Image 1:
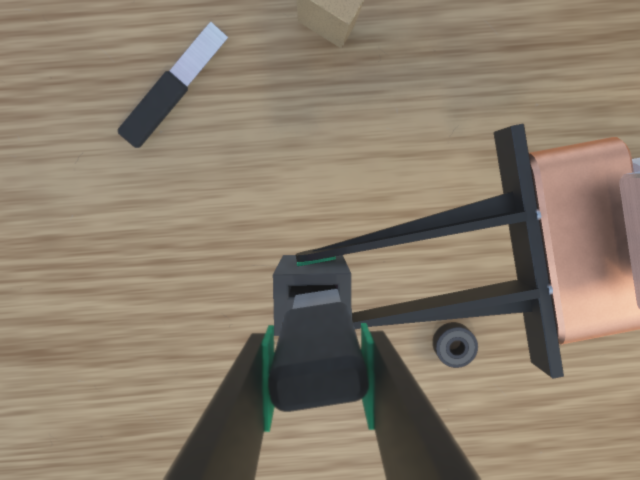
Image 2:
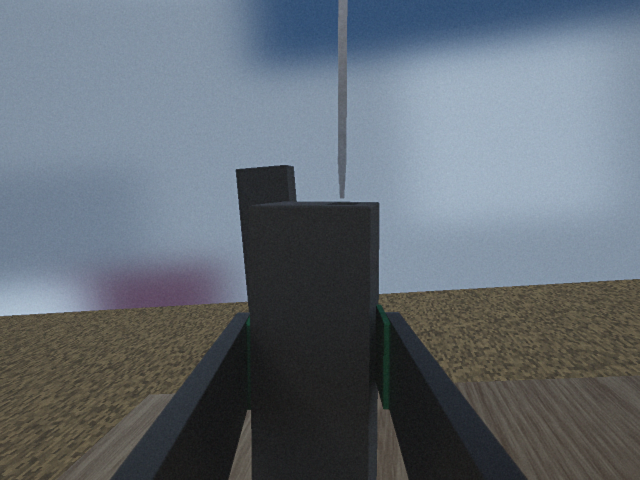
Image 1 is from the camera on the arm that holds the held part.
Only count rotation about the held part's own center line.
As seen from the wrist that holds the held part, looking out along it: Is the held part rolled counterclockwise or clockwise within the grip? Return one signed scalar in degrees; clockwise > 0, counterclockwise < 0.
-8
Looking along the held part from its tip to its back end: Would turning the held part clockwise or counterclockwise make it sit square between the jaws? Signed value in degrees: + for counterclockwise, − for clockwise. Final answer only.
8
